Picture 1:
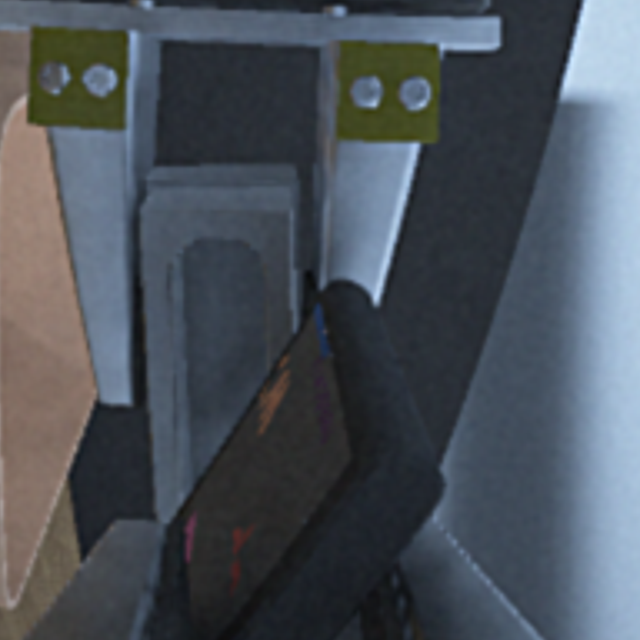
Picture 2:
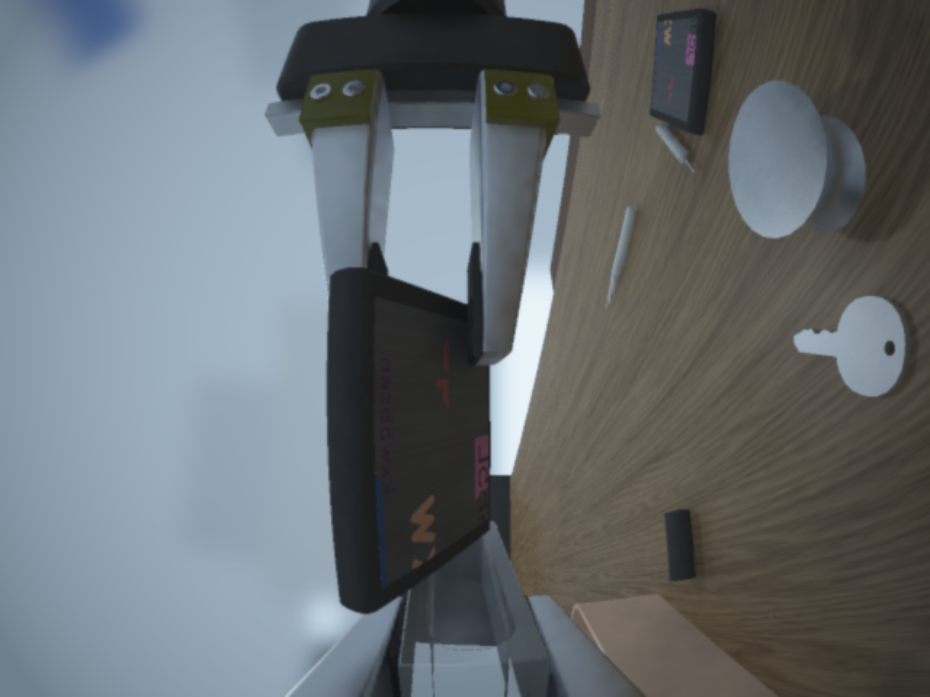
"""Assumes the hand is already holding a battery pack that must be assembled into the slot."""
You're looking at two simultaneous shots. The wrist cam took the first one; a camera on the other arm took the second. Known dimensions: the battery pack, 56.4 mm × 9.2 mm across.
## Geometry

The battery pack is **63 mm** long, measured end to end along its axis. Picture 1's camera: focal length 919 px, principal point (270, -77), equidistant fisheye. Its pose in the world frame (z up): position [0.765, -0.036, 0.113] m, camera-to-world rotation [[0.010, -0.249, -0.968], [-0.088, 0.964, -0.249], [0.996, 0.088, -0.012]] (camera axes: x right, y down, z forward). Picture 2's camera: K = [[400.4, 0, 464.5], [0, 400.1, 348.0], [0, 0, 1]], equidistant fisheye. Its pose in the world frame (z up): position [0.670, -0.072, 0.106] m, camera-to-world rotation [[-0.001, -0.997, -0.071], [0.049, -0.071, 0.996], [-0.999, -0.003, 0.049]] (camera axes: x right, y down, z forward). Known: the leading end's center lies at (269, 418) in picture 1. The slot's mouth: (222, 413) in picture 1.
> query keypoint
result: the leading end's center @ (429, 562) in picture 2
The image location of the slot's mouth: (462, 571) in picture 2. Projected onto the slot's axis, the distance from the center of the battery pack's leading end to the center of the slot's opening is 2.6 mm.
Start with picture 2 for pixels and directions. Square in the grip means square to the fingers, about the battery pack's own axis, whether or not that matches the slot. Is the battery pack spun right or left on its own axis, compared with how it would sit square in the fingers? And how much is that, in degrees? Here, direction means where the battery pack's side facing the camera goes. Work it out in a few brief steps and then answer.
Across its leading end, its midline runs from (416, 558) to (443, 565)
Square in the fingers, that would run from (413, 562) to (445, 562)
So it's rolled about 31° left
Answer: 31 degrees left

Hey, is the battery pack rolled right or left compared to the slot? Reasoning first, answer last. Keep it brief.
Across its leading end, its midline runs from (416, 558) to (443, 565)
Matched to the slot, that would run from (413, 562) to (445, 562)
So it's rolled about 31° left
Answer: left
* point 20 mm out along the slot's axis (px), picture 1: (216, 466)
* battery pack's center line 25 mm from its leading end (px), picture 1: (271, 490)
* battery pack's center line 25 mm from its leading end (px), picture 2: (427, 463)
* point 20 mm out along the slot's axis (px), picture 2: (462, 494)
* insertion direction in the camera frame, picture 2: [0.00, 1.00, -0.08]
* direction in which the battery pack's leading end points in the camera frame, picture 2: [0.00, 1.00, -0.08]
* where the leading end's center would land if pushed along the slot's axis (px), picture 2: (429, 571)
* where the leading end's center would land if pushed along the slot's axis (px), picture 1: (269, 412)
